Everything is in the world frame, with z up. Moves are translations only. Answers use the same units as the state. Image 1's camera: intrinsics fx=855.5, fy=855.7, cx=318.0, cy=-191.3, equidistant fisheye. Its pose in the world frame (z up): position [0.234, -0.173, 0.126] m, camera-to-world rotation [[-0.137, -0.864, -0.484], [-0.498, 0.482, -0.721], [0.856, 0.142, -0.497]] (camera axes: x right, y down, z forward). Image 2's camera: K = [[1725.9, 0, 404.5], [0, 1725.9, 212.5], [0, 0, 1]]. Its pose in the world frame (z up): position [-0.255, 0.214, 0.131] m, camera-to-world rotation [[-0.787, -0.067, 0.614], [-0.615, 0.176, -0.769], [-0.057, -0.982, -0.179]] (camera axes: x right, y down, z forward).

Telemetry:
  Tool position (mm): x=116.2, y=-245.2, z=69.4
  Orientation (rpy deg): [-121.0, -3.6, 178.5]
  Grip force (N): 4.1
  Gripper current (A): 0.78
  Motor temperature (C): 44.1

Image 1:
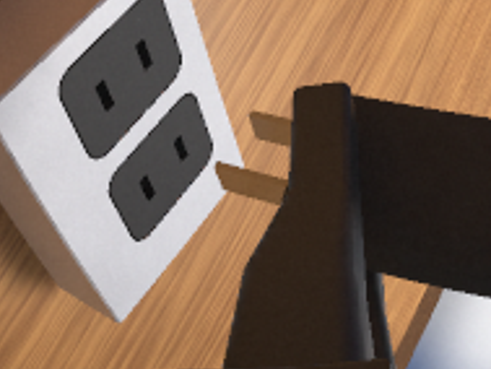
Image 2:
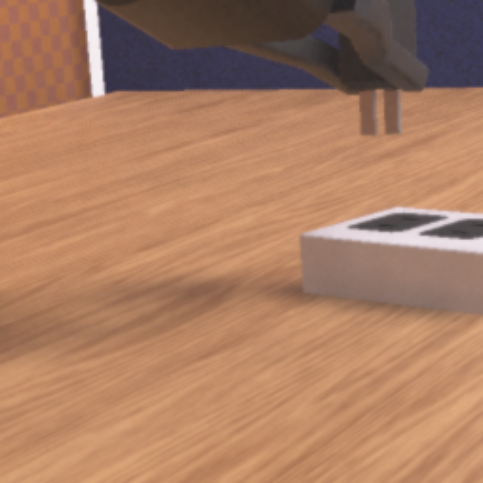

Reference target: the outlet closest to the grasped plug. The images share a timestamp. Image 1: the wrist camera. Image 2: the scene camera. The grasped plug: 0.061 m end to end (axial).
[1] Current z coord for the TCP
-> 69.4 mm
